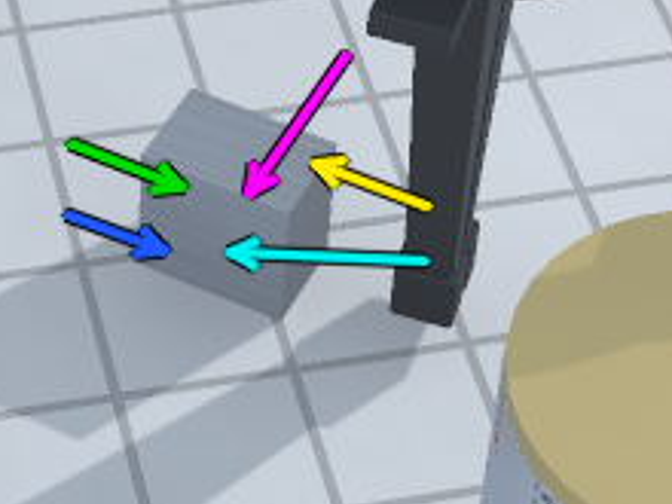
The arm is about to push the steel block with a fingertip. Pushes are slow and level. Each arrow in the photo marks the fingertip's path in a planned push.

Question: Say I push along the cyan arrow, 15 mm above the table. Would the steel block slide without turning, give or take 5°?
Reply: No.
